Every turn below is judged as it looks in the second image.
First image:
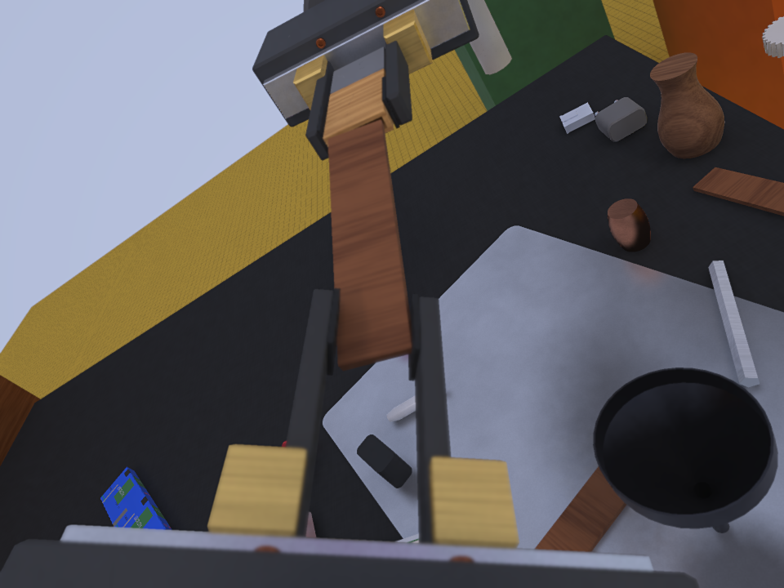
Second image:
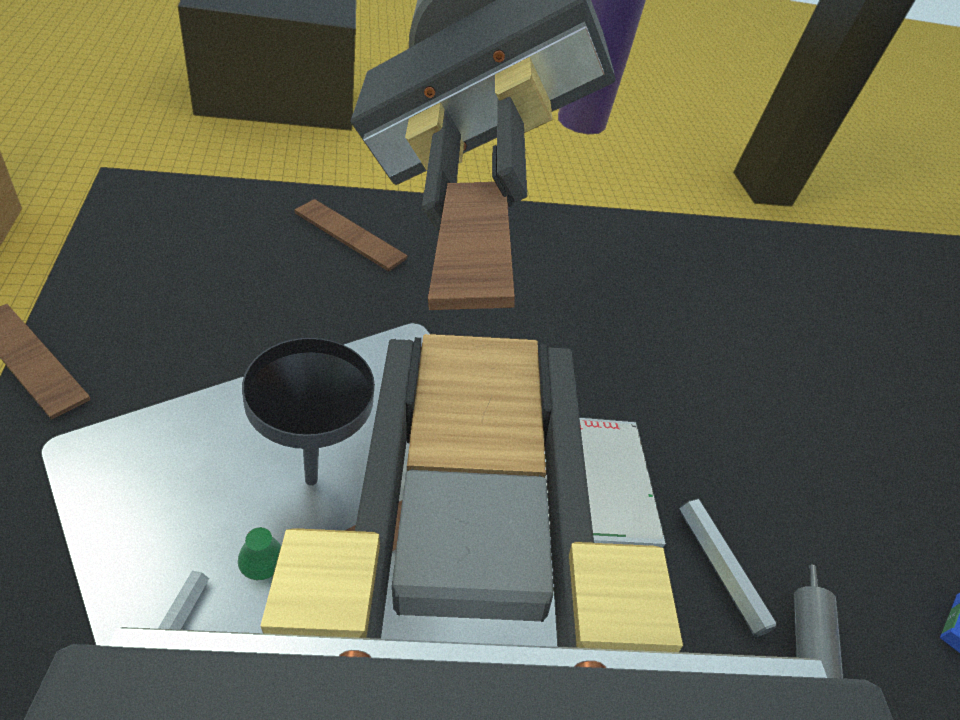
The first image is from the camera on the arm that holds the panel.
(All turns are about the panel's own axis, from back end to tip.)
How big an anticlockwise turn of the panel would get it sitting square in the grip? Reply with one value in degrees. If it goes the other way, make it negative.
24
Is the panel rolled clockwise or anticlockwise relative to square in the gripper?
Clockwise
